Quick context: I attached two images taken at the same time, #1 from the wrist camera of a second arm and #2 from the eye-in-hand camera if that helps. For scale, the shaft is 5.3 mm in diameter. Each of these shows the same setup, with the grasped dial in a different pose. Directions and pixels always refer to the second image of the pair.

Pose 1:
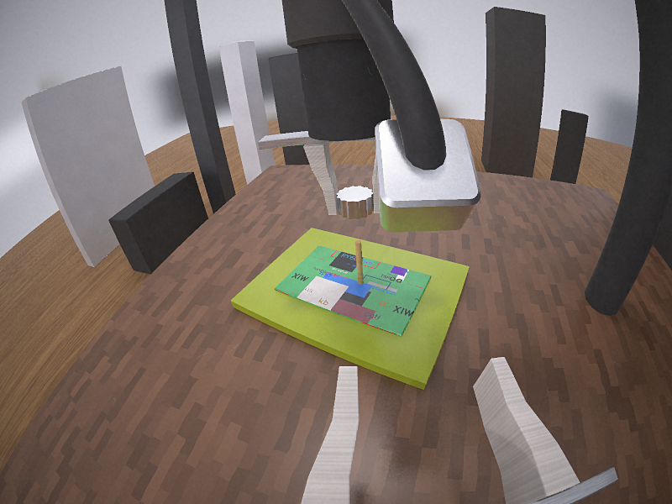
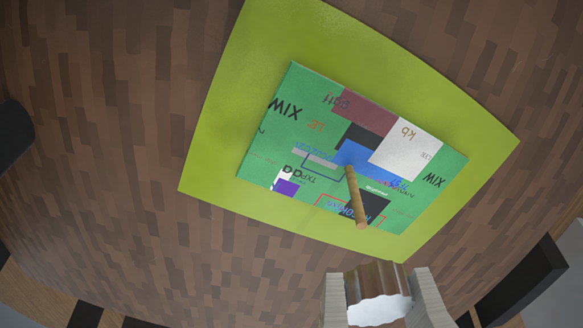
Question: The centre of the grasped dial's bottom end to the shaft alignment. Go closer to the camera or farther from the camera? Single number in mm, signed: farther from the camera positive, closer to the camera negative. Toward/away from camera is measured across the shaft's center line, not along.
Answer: 0.0
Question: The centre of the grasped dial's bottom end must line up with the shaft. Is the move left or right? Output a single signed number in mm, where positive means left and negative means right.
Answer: 0.0
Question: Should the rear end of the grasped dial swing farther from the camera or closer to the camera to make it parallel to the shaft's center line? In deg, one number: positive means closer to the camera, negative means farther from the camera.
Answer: 0
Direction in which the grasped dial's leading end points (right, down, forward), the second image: [0.01, -0.58, 0.81]

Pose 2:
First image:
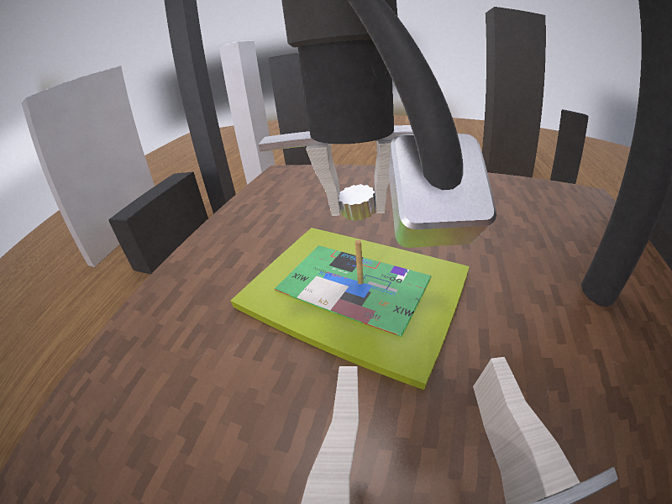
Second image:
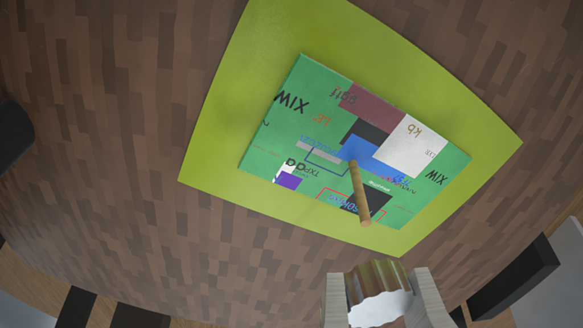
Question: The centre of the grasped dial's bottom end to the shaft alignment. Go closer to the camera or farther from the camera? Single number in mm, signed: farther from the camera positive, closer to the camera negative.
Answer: 0.9
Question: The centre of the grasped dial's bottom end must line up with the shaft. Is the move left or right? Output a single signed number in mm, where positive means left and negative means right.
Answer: -2.4
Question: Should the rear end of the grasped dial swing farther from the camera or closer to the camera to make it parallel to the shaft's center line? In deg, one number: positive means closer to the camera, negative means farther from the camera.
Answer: -4
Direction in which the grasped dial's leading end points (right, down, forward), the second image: [-0.09, -0.53, 0.85]

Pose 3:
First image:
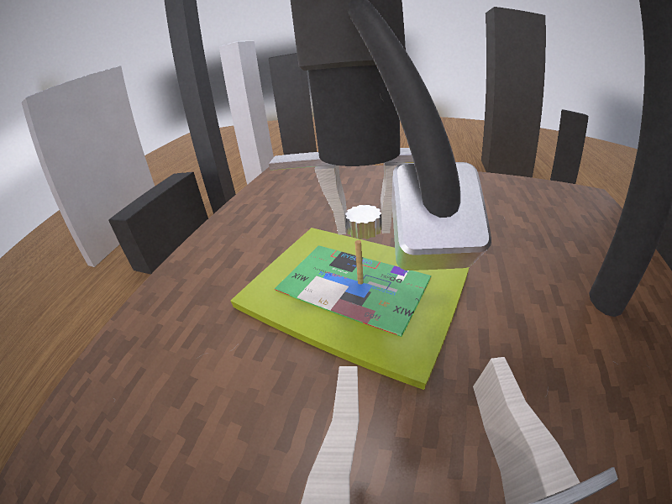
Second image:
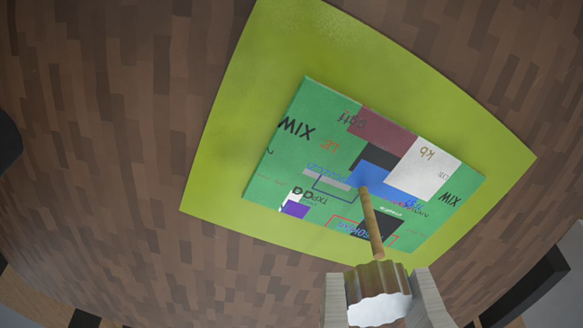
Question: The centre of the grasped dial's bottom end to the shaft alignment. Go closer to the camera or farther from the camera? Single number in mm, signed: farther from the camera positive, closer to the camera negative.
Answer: 4.1
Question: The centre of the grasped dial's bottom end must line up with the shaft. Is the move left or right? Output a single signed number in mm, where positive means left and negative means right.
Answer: -4.8
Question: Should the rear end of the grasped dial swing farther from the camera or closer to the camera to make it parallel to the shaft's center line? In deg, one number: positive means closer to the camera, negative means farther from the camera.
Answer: -1
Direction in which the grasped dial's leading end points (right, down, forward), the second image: [0.00, -0.56, 0.83]
